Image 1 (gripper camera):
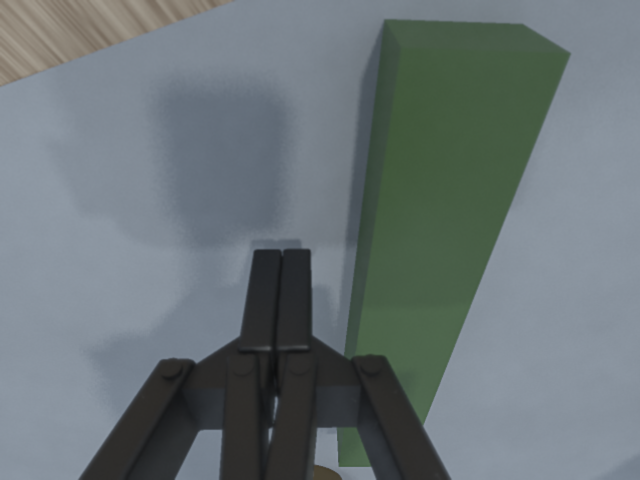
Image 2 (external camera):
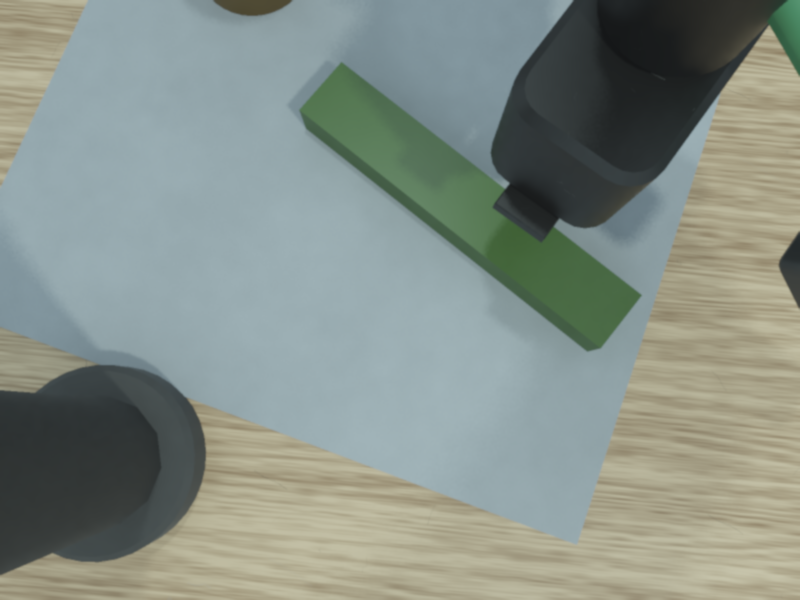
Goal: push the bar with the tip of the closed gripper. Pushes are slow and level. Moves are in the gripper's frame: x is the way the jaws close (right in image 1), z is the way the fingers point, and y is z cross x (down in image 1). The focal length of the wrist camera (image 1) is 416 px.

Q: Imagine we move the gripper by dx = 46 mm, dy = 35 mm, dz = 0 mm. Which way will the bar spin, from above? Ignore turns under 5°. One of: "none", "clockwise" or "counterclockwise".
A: none

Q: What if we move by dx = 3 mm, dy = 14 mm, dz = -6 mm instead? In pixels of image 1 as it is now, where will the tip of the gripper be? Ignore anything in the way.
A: (295, 319)
